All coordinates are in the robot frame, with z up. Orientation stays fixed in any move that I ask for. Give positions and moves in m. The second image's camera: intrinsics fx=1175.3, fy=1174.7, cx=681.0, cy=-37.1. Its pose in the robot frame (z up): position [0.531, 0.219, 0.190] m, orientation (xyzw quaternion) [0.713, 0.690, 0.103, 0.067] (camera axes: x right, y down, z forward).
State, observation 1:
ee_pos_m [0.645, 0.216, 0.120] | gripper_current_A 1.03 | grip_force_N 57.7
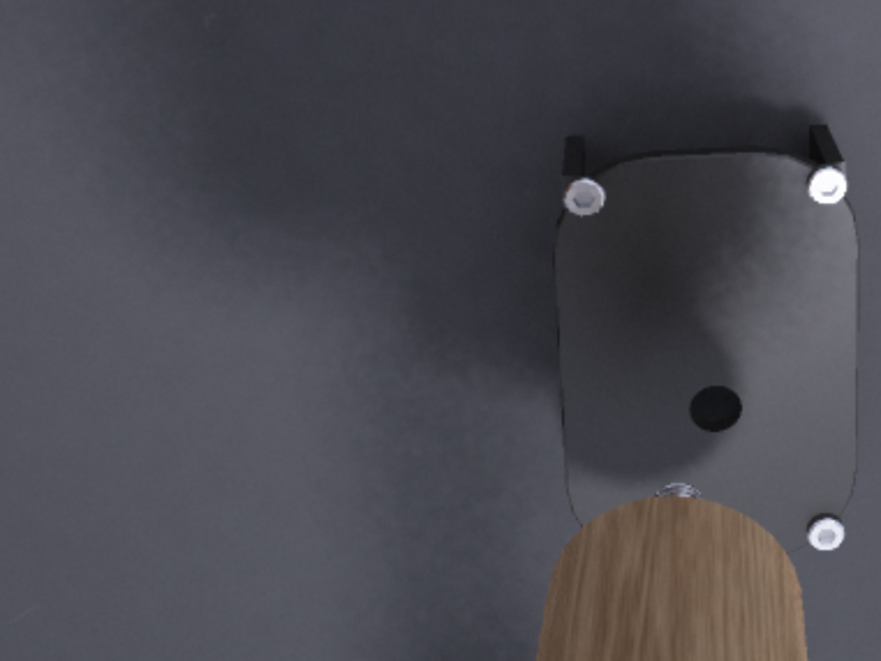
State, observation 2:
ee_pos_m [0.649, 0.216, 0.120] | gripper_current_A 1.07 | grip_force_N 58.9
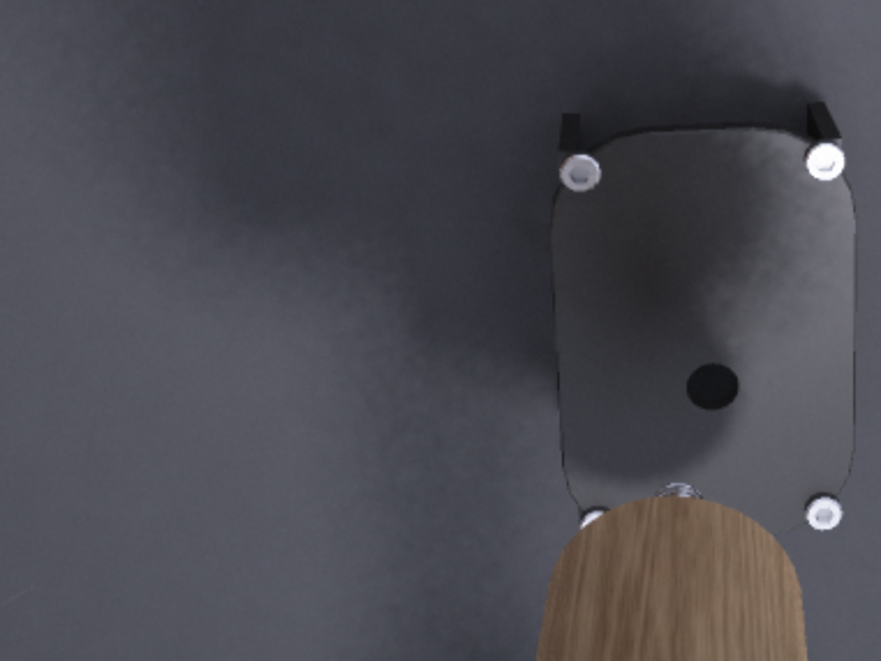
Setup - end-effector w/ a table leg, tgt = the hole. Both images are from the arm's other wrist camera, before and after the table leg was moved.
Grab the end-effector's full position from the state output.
[0.649, 0.216, 0.120]
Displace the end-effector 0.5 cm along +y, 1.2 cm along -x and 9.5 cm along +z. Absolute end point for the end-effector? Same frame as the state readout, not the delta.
[0.637, 0.221, 0.215]
